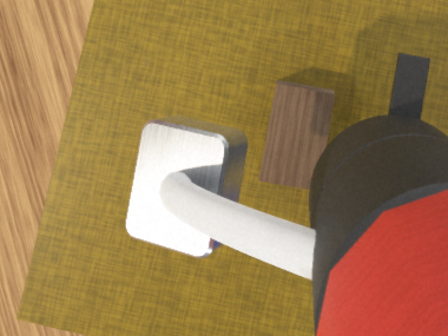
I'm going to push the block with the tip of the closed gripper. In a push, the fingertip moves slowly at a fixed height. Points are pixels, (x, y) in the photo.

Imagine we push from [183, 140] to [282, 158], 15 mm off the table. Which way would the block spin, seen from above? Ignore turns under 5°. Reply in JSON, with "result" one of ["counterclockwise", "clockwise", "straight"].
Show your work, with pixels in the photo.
In the photo, it goes mostly right.
The center of mass is at [297, 133].
The push's line passes below the center of mass.
Pushing right, below the center of mass, turns it counterclockwise.
Answer: {"result": "counterclockwise"}
